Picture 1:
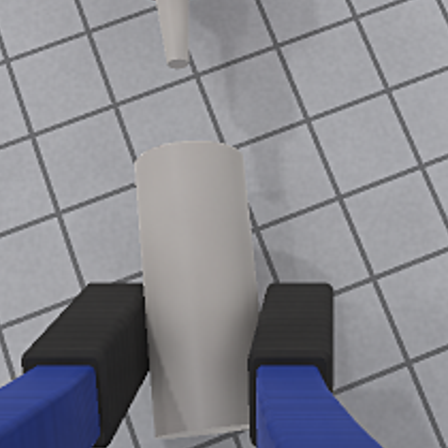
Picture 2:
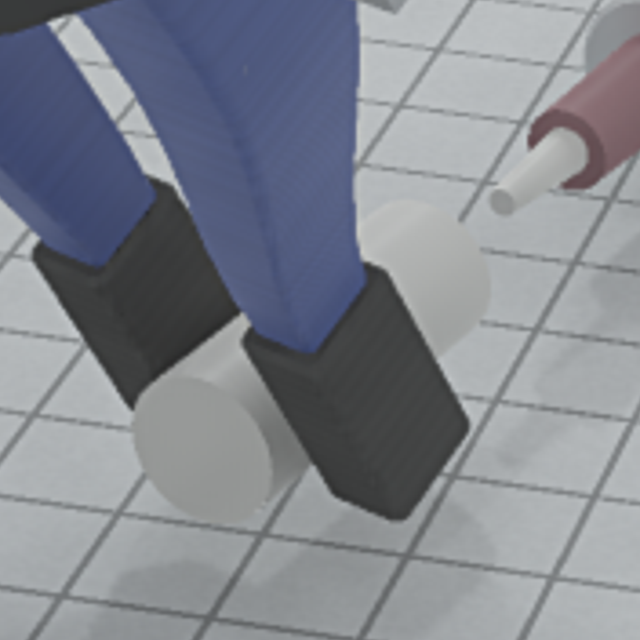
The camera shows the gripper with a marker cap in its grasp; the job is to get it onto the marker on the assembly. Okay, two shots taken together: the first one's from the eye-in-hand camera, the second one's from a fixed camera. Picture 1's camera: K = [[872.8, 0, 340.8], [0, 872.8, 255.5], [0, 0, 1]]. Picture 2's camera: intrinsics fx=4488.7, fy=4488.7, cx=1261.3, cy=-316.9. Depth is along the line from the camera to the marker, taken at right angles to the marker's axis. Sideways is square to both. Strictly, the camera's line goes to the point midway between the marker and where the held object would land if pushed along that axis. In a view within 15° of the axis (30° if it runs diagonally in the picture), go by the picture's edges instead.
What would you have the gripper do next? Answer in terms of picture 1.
It's lined up and straight, so slide it straight on.
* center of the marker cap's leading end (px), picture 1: (189, 159)
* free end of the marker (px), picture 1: (178, 64)
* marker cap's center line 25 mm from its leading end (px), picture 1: (209, 384)
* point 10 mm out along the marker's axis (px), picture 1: (185, 146)
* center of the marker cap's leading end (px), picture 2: (426, 268)
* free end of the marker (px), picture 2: (502, 202)
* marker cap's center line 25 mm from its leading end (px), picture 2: (239, 419)
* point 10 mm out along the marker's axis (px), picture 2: (434, 257)
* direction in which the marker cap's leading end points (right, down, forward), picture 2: [0.38, -0.33, 0.86]
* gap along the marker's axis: 12 mm
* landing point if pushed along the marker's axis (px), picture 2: (505, 204)
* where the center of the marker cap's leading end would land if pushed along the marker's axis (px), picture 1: (180, 64)

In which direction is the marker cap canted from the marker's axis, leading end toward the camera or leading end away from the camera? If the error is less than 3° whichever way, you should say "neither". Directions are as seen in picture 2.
neither

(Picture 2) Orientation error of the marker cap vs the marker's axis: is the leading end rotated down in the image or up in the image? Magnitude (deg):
0°

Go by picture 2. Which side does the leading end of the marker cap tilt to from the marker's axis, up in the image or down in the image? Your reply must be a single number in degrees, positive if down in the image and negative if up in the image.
0
